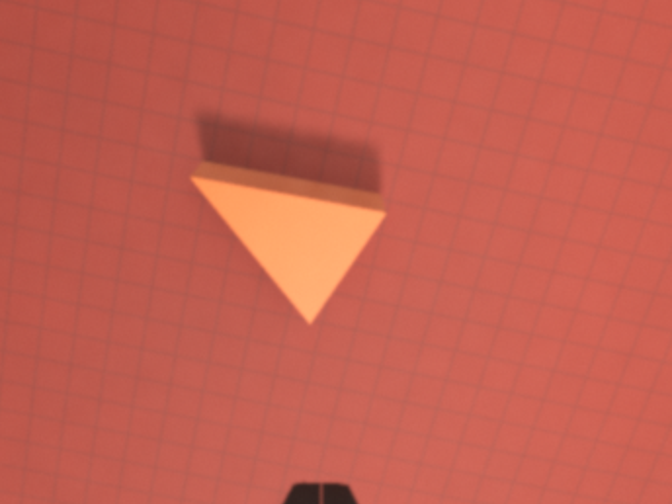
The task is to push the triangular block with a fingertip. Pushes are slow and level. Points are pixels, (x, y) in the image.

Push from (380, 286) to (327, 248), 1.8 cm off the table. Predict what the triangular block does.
It slides along with almost no turn.
